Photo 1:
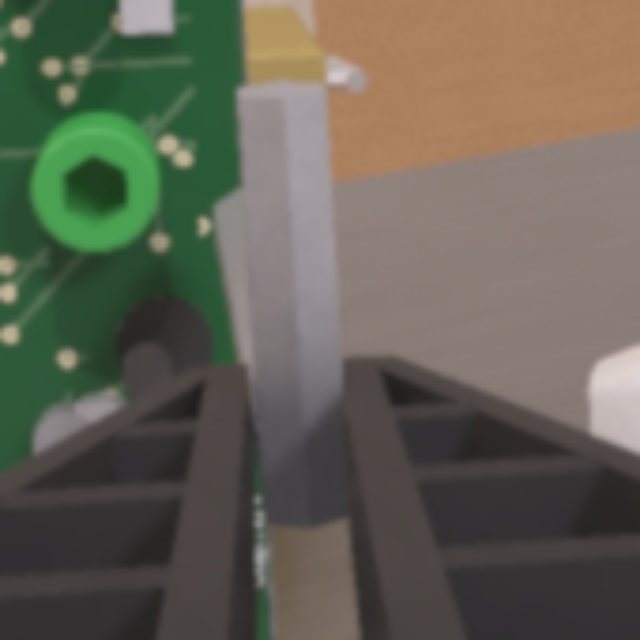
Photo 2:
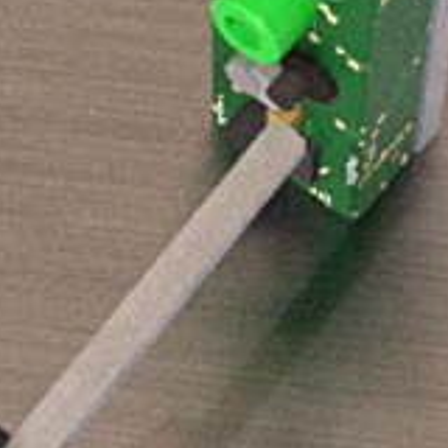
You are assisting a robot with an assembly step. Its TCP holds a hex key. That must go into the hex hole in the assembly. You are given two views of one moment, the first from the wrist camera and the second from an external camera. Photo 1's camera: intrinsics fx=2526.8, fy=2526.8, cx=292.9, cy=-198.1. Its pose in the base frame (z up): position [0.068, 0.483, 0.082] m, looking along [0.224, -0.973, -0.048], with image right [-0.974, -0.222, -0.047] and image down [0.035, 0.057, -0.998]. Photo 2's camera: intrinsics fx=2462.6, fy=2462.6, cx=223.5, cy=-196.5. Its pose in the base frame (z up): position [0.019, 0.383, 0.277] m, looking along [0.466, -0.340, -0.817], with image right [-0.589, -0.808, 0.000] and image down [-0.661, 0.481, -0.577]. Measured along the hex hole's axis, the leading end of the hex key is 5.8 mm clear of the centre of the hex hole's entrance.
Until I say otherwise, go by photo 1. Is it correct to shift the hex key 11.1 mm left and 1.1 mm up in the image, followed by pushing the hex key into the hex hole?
Yes. It's already straight, so go ahead.
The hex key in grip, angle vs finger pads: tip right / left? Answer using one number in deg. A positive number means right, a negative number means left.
-3
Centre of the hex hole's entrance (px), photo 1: (95, 191)
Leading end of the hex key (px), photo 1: (243, 220)
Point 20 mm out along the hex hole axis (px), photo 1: (84, 250)
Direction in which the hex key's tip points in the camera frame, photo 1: [-0.07, -0.06, 1.00]
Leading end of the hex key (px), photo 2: (290, 134)
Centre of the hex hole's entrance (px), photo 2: (243, 33)
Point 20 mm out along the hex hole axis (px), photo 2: (124, 163)
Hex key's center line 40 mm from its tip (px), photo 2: (53, 426)
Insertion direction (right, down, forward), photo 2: [0.62, -0.64, 0.45]
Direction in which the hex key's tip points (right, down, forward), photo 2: [0.60, -0.66, 0.45]
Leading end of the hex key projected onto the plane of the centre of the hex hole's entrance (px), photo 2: (323, 96)
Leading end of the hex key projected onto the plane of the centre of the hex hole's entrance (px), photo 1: (242, 204)
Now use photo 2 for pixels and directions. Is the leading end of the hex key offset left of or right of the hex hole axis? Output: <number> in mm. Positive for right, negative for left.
11.0
